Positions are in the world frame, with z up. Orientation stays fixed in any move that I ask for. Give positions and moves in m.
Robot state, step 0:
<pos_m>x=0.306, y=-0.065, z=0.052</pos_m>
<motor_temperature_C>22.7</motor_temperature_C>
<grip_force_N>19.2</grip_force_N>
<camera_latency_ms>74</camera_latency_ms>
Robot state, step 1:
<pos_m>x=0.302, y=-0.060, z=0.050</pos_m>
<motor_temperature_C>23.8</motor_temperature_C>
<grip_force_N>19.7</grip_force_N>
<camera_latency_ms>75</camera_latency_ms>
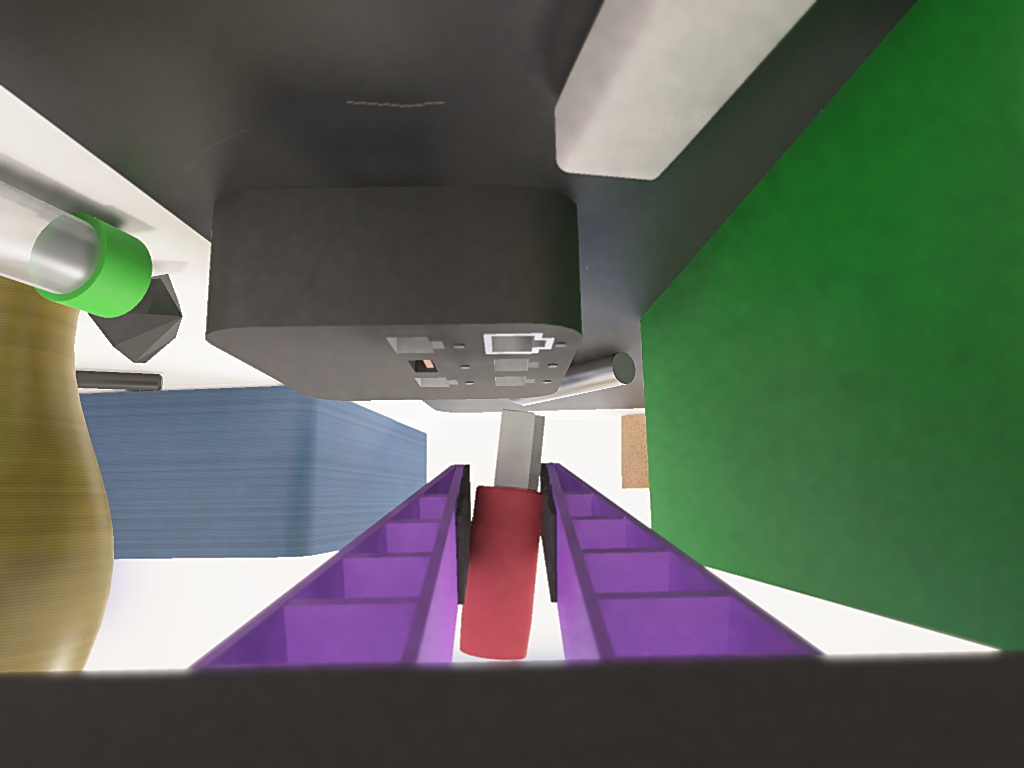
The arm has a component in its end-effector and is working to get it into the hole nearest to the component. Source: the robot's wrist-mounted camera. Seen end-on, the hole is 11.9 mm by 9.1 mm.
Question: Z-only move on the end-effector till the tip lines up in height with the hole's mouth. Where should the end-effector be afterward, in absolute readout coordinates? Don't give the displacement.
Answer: x=0.302, y=-0.060, z=0.040

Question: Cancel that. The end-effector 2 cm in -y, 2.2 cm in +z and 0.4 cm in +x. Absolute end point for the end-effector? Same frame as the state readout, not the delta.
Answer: x=0.306, y=-0.080, z=0.072

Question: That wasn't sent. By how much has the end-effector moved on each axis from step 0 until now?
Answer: x=-0.004, y=0.005, z=-0.002
